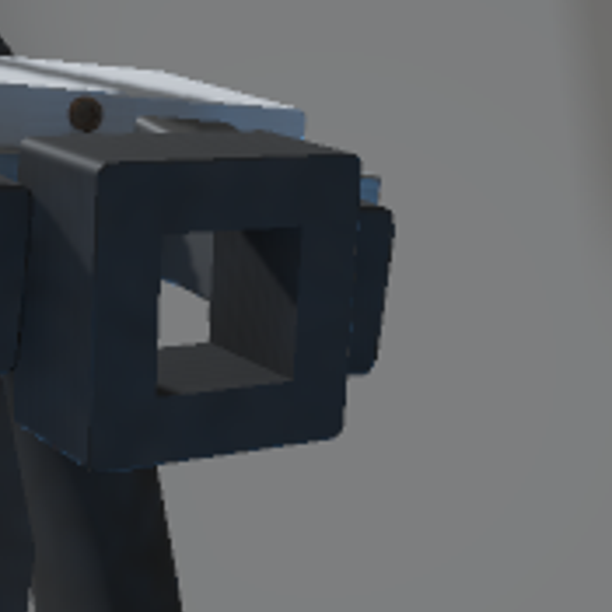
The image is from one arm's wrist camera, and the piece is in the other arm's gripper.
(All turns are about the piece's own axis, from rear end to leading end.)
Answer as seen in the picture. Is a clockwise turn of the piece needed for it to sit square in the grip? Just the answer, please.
yes
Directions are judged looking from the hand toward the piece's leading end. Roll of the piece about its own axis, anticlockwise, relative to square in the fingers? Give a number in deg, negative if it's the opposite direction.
-4.6
